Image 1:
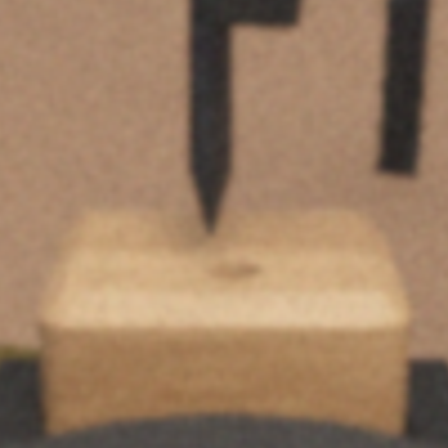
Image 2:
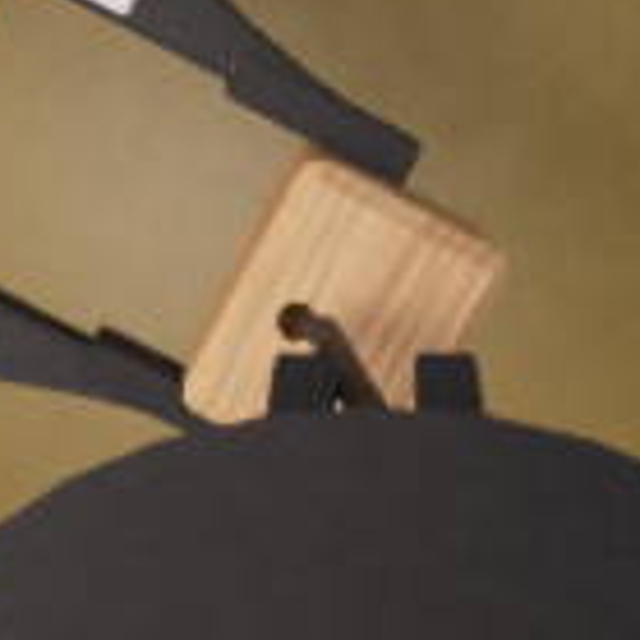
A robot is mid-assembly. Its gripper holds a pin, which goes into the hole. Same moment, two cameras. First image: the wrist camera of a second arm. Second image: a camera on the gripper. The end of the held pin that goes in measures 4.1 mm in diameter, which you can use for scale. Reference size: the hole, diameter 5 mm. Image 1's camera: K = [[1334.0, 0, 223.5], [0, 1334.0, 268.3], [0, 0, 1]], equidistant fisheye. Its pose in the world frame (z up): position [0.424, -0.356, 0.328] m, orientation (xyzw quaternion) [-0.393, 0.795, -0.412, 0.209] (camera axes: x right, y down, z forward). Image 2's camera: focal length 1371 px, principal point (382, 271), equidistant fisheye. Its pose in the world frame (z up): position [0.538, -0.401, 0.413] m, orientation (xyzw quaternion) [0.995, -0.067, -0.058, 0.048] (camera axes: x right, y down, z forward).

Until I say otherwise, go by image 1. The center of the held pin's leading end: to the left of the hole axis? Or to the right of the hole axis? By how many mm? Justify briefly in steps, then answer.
Tip at (210, 235), hole at (234, 270)
Gap along the axis ≈ 3.2 mm
Pushed straight in, it lands at (210, 267)
Its miss has a component of 23.6 px to the left
Scale that way ≈ 10.39 px/mm
Offset = 23.6 / 10.39 = 2.3 mm
Final answer: 2.3 mm left
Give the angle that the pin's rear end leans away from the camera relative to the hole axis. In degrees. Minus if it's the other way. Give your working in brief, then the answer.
If it were straight, the pin would be seen about 71° from end-on
It's seen about 79° from end-on
Its rear end leans 79 - 71 = 8° further from the camera, so its tip points nearer to the camera
Final answer: 8
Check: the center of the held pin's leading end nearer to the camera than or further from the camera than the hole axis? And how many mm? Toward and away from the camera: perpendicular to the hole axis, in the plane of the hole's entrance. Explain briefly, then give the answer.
Image 1: tip at (210, 235), hole at (234, 270)
Image 2: tip at (313, 315), hole at (297, 322)
Let g be the gap along the axis, d the offset away from image 1's camera, and s the offset to the right in image 1
s ≈ -2.3 mm
In image 1 it looks 3.3 mm out along the axis: 0.94 g + 0.35 d = 3.3
In image 2 it looks 2.0 mm across the axis (right is positive): 0.8 d - 0.61 s = 2.0
Solving: g = 3.2 mm, d = 0.7 mm
Final answer: 0.7 mm further
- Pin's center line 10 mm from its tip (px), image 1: (210, 132)
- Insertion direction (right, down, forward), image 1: [0.00, 0.94, 0.35]
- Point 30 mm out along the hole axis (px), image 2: (310, 403)
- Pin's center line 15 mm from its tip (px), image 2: (338, 360)
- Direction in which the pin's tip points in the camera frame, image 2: [-0.22, -0.29, 0.93]
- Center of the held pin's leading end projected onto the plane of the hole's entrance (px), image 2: (311, 308)
